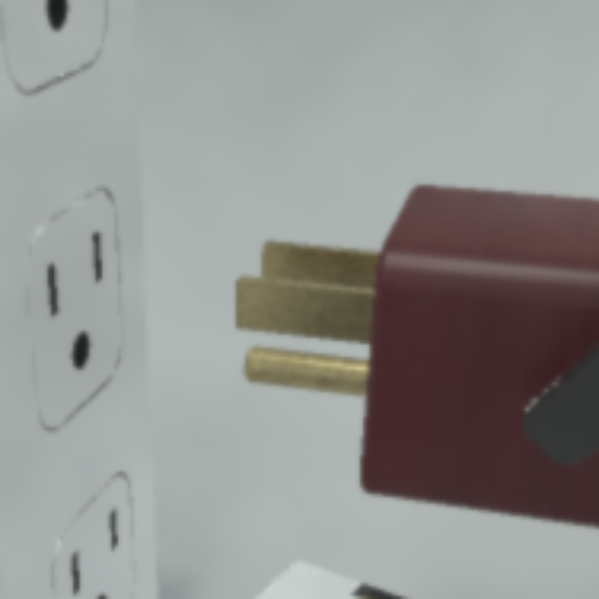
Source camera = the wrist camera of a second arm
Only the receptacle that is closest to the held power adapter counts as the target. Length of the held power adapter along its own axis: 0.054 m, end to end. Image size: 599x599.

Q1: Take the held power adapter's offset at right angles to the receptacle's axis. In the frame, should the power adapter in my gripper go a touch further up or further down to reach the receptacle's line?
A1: down
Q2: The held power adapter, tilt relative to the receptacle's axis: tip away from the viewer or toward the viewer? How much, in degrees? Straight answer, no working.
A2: toward, 5 deg
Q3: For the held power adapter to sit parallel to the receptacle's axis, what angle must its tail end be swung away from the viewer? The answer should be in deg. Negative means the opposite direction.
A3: -5
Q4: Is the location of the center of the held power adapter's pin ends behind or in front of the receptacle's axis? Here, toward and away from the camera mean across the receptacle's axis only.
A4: behind
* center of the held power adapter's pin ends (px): x=248, y=321
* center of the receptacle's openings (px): x=78, y=309
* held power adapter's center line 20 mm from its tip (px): x=406, y=339
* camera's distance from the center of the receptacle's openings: 16.5 cm
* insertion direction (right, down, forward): [-0.92, -0.19, 0.35]
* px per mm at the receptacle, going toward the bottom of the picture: 7.7
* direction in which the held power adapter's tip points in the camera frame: [-0.95, -0.15, 0.26]
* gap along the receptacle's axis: 23.0 mm
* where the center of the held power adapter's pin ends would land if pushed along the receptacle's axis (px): x=87, y=298
